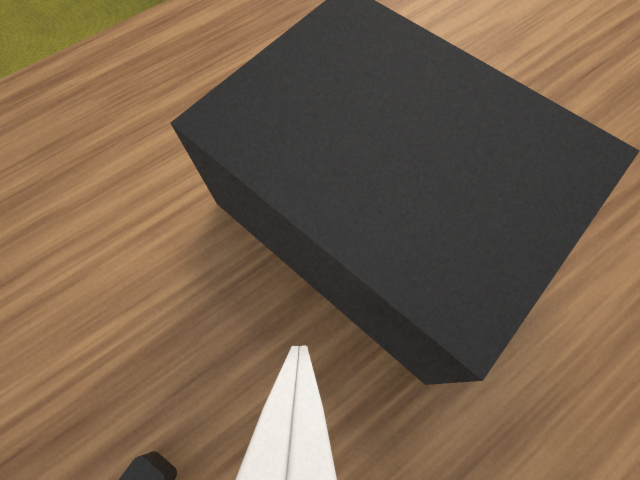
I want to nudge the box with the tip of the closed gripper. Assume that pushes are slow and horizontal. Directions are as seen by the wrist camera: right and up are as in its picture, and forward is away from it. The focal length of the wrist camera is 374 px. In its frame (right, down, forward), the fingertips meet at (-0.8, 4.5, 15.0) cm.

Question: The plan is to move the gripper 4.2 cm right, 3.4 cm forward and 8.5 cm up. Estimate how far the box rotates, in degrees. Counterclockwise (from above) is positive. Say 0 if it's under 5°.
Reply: 0
